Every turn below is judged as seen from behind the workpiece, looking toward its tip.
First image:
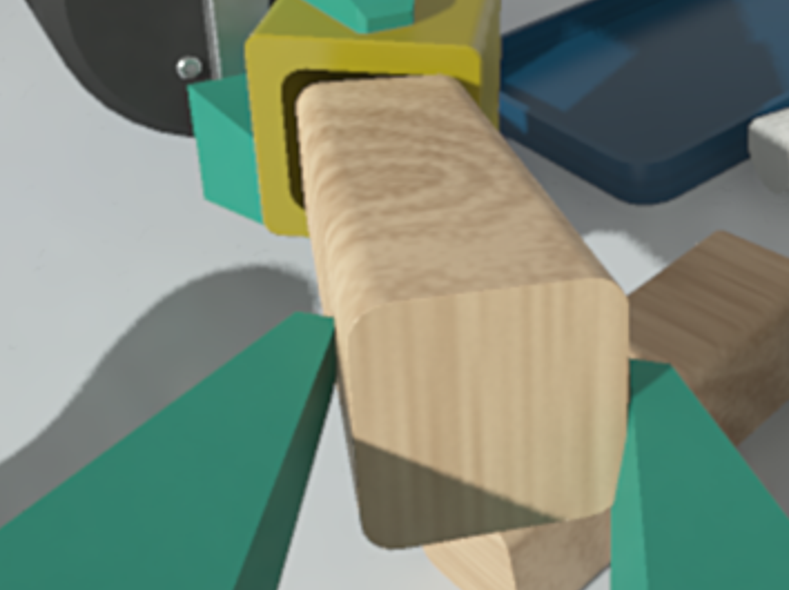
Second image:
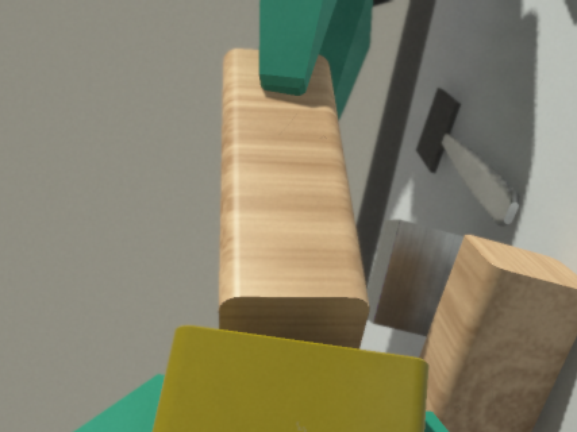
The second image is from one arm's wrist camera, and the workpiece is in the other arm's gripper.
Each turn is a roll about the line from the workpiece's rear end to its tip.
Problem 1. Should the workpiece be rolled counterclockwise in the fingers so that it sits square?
no

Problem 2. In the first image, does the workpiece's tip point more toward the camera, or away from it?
away

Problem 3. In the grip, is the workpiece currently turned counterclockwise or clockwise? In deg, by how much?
counterclockwise, 9 degrees
